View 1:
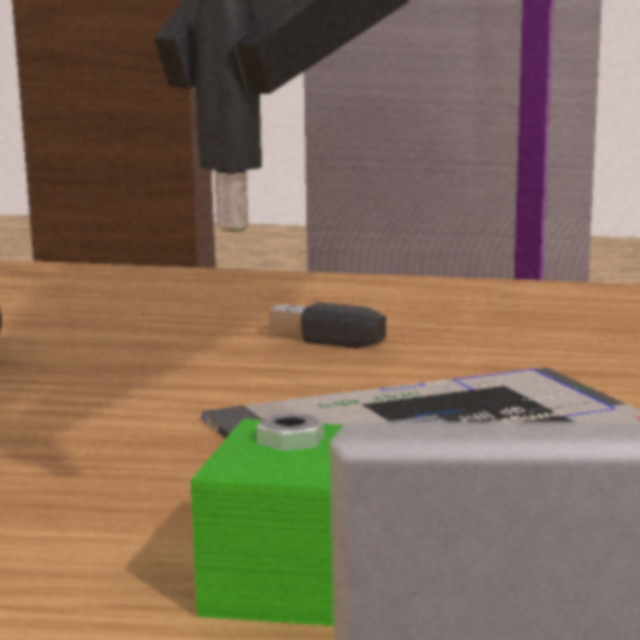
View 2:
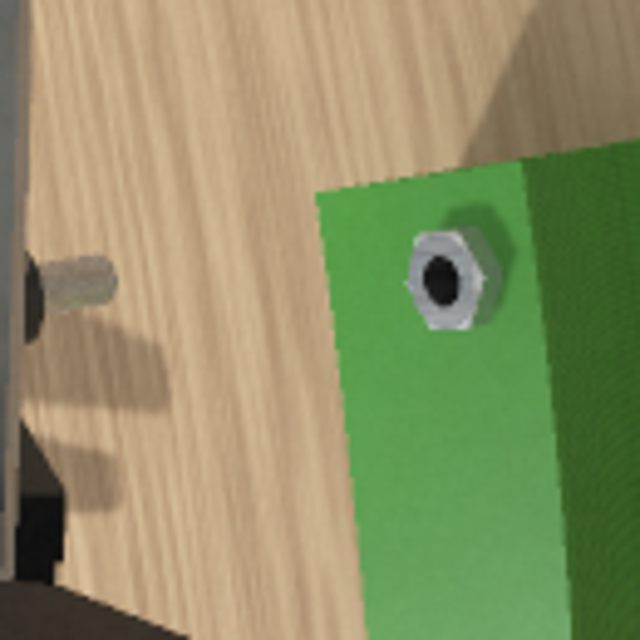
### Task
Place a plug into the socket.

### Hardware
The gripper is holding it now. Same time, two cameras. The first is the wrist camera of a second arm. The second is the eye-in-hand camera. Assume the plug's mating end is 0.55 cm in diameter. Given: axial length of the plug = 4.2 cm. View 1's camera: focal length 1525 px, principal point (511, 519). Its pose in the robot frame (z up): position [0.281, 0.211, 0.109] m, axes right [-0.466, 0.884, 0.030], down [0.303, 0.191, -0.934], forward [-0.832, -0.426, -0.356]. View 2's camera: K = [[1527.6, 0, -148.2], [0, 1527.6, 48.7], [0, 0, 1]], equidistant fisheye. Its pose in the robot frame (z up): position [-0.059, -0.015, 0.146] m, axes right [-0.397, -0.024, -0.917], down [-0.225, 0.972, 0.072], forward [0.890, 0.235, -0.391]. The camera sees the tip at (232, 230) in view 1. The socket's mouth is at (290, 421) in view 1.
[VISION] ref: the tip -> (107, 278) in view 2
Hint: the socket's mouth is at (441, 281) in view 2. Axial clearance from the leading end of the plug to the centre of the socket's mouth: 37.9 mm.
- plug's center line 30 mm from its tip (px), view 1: (226, 51)
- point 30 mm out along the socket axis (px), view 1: (286, 264)
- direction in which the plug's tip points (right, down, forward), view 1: [-0.03, 0.93, 0.36]
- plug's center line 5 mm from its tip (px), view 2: (68, 285)
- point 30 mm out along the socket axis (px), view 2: (237, 327)
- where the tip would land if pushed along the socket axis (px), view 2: (370, 230)
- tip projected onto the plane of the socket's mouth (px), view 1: (240, 437)
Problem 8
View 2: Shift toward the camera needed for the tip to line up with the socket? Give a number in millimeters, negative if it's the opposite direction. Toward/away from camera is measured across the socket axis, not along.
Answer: 10.7
